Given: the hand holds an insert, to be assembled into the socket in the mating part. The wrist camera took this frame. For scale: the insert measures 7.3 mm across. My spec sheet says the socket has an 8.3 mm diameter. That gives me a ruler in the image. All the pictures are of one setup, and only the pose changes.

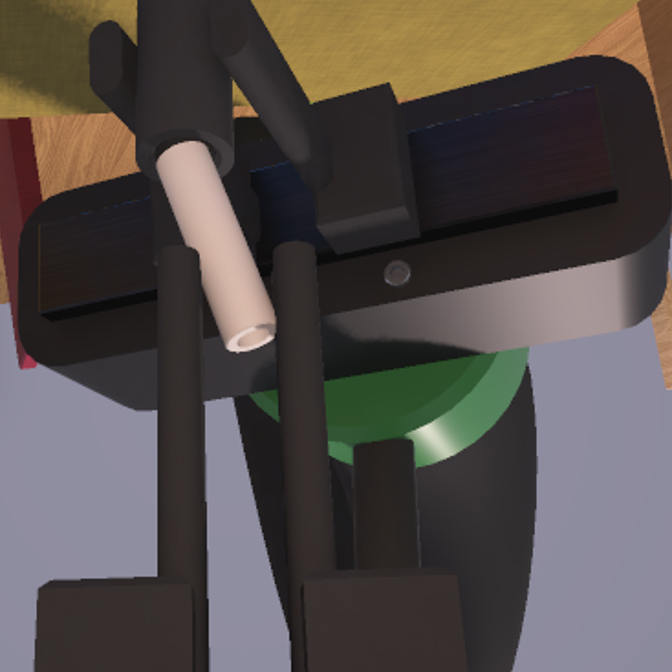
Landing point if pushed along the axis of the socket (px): [182, 150]

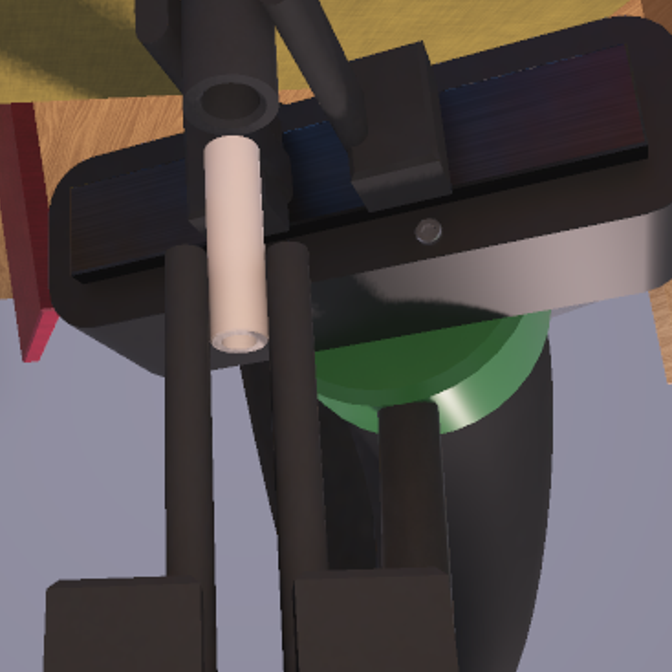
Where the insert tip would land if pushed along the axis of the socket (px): [229, 98]

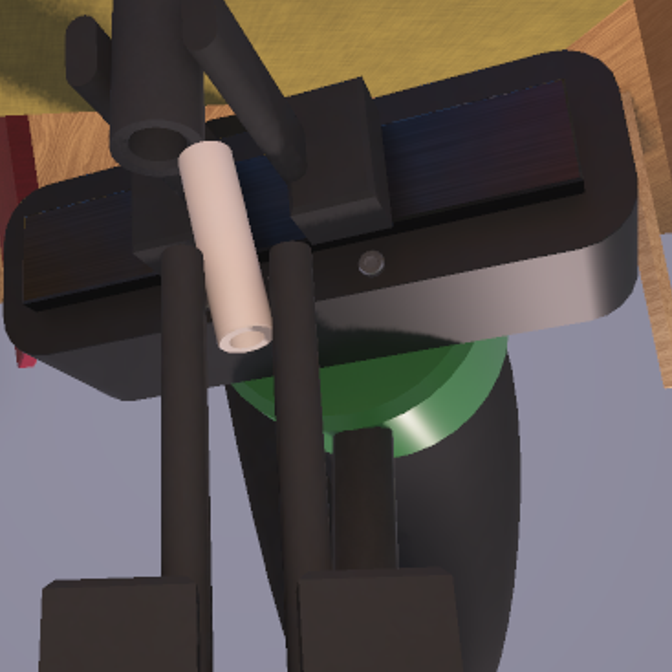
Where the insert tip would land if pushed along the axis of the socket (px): [204, 128]

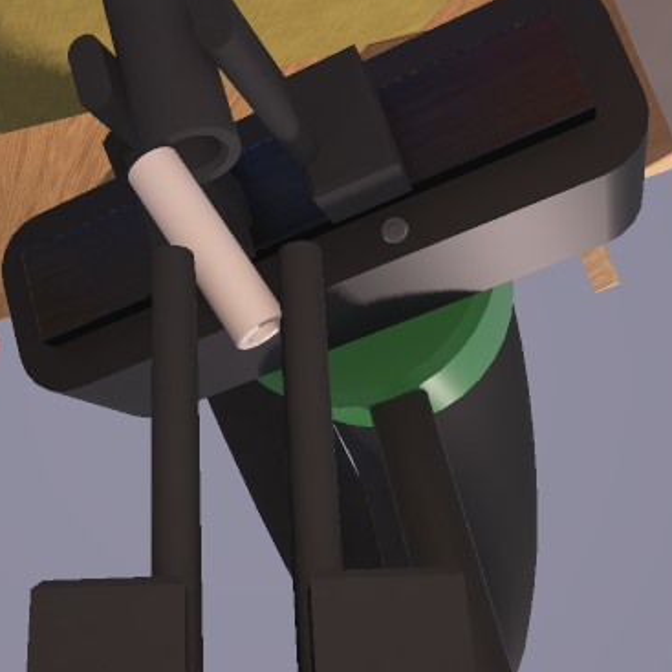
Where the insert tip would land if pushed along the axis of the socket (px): [150, 158]
